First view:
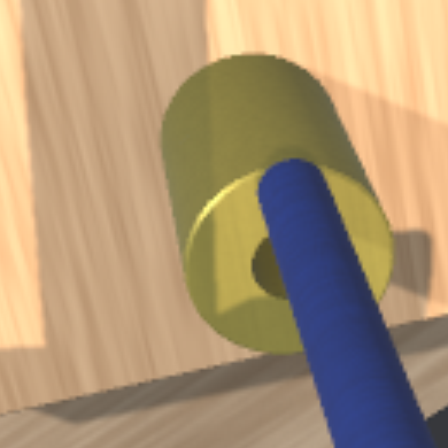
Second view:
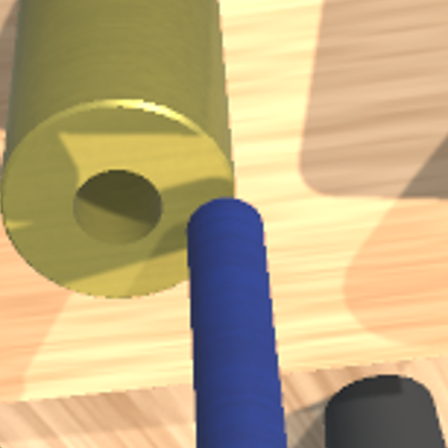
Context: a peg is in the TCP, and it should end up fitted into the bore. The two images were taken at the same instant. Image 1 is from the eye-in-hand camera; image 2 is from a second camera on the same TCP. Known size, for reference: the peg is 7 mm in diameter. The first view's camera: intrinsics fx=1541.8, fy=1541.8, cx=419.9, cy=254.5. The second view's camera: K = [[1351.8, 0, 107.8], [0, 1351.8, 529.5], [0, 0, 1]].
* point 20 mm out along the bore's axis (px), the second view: [116, 351]
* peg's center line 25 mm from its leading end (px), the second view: [239, 422]
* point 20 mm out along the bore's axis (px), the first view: [322, 360]
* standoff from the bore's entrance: 3.6 mm
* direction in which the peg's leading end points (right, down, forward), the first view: [-0.22, -0.44, 0.87]
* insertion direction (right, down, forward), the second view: [0.01, -0.75, 0.66]
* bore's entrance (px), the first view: [291, 263]

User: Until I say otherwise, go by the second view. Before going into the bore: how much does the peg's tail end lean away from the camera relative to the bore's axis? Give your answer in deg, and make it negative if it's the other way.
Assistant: 0.0
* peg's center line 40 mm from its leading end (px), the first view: [368, 404]
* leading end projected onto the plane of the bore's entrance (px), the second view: [223, 206]
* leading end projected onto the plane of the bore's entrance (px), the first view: [287, 177]

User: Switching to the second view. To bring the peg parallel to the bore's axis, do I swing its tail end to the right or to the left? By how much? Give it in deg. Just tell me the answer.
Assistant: 0.0°
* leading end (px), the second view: [224, 229]
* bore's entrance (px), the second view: [117, 208]
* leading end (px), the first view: [292, 191]
